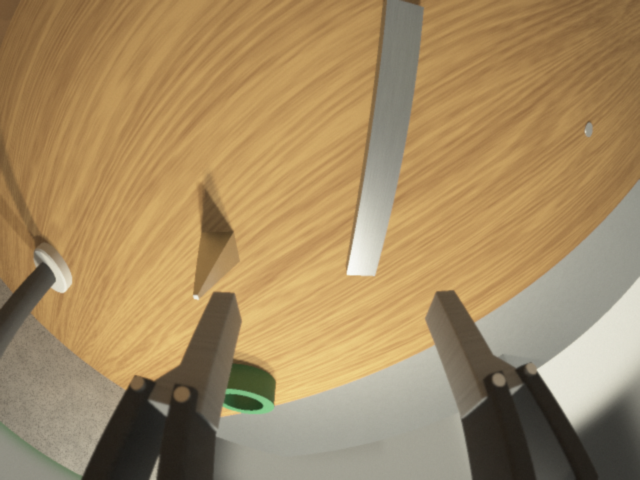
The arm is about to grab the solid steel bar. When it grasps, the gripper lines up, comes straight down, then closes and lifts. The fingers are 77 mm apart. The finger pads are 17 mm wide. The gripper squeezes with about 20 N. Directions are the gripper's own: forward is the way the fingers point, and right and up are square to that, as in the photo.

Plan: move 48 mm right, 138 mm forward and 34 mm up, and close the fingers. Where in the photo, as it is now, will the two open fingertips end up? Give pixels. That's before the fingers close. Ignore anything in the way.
[337, 145] and [426, 152]

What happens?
It slips out of the fingers as they lift.
